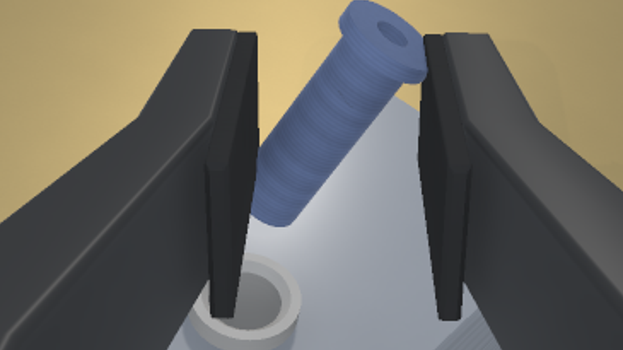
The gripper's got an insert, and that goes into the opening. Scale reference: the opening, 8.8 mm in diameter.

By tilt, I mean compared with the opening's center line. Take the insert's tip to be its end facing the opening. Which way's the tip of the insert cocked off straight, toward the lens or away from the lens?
Toward
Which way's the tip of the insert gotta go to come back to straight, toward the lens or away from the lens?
Away
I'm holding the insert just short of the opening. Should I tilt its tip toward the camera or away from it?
Away from the camera.
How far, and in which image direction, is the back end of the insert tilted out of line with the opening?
22° to the right
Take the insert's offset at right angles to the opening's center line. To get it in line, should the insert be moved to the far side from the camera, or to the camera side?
To the camera side, 2.9 mm.
